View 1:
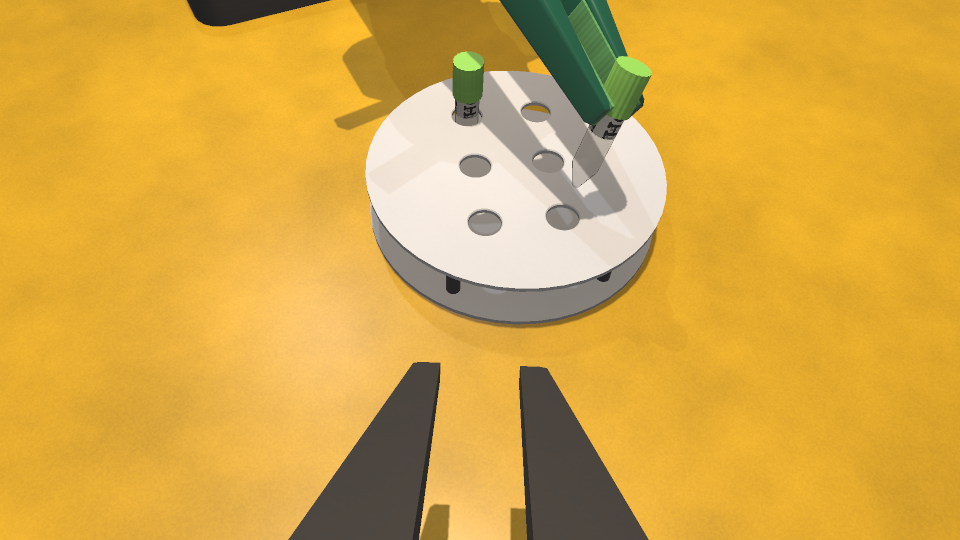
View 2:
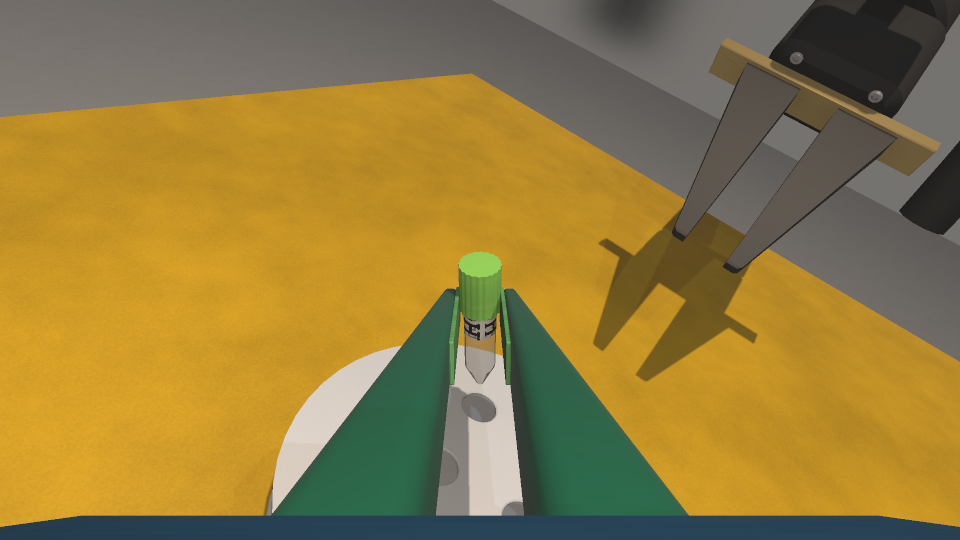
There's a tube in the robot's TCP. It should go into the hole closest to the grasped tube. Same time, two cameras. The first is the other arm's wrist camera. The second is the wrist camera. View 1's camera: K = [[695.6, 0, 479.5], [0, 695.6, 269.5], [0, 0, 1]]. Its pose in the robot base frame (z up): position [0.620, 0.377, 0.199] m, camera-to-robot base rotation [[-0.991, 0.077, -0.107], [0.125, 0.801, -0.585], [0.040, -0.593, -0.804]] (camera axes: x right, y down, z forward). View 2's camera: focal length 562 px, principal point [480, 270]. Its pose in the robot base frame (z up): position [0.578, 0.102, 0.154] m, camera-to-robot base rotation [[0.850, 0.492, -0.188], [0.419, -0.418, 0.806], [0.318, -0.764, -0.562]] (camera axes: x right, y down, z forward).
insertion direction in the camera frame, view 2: [-0.32, 0.76, 0.56]
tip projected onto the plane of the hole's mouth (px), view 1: [569, 210]
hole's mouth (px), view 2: [479, 406]
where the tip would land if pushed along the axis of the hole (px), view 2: [467, 406]
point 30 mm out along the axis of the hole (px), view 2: [512, 340]
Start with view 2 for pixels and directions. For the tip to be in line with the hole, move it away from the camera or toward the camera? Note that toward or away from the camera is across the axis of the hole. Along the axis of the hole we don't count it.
away
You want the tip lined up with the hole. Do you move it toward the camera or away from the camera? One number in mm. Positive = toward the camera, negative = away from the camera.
-2.3
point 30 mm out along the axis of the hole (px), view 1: [576, 152]
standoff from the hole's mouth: 12.1 mm
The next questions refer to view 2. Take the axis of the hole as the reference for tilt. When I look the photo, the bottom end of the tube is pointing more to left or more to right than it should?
right
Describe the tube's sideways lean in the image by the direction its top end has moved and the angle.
Left, 17°
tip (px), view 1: [575, 185]
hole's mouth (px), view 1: [562, 216]
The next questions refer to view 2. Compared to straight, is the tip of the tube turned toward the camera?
No
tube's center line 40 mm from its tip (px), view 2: [480, 276]
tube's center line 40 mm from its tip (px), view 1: [628, 78]
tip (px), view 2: [480, 381]
